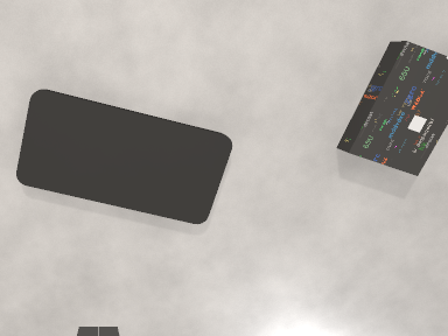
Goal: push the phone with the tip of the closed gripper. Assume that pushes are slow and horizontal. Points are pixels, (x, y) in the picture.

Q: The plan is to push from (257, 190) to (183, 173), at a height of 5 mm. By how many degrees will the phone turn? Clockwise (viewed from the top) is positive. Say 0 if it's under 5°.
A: 0
